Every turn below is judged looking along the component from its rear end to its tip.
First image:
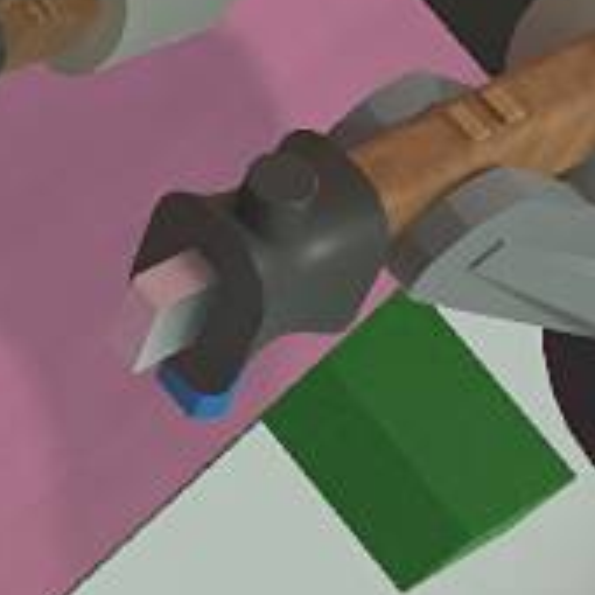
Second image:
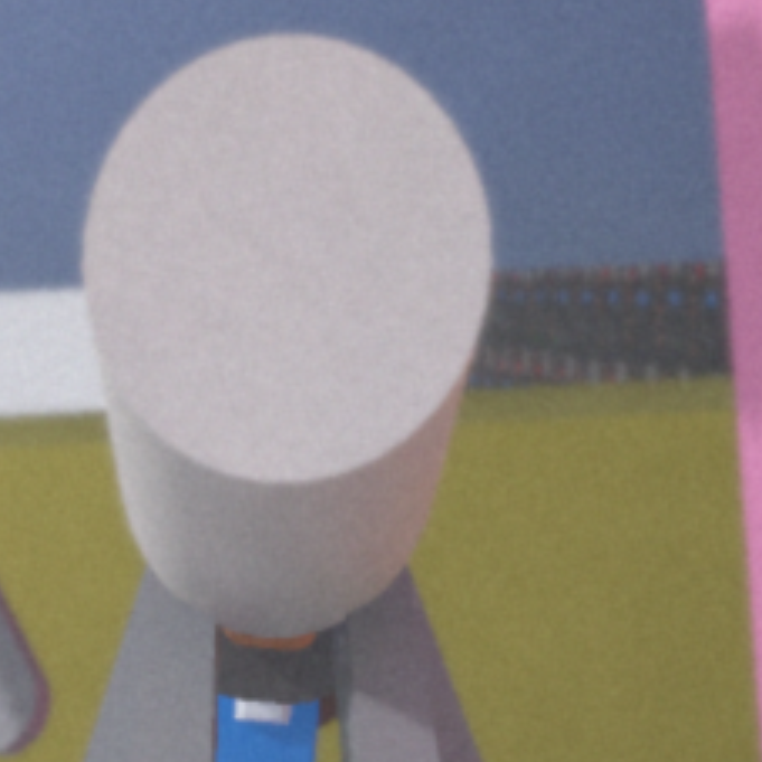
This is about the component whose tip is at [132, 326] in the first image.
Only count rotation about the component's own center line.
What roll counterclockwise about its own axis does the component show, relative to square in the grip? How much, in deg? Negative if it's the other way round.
-5
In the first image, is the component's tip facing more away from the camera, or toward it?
Toward
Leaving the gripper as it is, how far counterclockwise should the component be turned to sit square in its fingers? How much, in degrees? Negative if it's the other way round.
5
